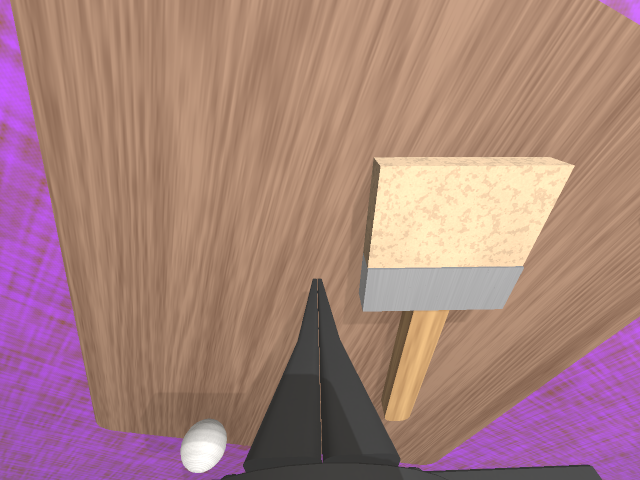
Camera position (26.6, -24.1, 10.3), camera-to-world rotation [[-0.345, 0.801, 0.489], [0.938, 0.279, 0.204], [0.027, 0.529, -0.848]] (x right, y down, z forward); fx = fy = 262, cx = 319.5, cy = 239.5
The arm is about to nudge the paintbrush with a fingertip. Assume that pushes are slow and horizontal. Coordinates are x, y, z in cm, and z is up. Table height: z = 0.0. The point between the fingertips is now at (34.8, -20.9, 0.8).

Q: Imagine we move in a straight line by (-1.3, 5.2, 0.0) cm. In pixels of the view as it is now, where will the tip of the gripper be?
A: (424, 297)

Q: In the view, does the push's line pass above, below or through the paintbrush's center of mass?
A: Through it

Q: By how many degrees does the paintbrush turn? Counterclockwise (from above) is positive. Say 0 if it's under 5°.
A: 0

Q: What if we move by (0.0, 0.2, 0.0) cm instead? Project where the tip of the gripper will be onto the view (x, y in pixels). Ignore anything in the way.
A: (322, 291)

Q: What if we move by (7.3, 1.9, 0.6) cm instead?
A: (305, 388)
